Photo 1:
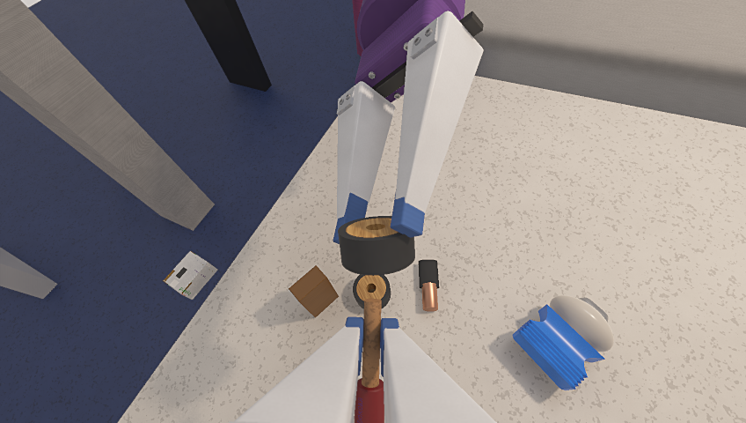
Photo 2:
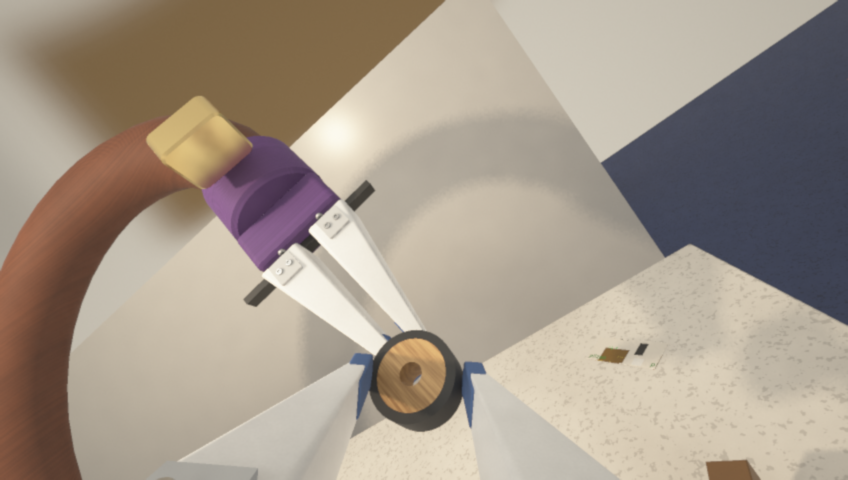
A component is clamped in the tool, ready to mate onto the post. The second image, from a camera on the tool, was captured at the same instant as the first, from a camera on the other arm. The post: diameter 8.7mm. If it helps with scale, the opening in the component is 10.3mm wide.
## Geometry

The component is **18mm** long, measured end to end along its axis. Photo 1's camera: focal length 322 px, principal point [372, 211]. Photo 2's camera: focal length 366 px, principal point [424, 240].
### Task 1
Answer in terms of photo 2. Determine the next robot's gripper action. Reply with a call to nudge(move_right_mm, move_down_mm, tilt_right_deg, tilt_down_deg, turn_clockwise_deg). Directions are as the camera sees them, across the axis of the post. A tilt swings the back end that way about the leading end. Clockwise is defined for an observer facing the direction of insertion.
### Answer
nudge(-5.9, -9.2, 8, 17, 0)

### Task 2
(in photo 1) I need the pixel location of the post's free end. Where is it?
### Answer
[372, 300]

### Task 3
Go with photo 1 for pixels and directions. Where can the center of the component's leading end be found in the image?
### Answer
[378, 259]

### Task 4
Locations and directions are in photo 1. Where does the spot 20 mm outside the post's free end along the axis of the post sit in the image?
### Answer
[374, 260]

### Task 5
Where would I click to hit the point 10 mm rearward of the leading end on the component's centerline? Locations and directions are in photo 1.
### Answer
[376, 241]

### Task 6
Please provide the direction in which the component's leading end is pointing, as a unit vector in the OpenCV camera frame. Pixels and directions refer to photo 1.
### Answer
[0.08, 0.96, 0.27]

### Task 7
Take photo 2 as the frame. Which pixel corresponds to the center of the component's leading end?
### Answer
[423, 385]

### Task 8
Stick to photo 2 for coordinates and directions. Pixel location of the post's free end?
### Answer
[419, 364]

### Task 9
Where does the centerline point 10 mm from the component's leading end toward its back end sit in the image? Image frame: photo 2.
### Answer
[416, 379]

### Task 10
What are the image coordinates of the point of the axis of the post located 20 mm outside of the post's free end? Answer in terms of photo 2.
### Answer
[411, 364]

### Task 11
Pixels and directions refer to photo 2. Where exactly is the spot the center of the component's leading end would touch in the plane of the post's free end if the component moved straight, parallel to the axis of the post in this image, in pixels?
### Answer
[430, 383]

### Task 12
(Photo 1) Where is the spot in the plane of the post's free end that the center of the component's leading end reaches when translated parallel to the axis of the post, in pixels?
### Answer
[377, 295]
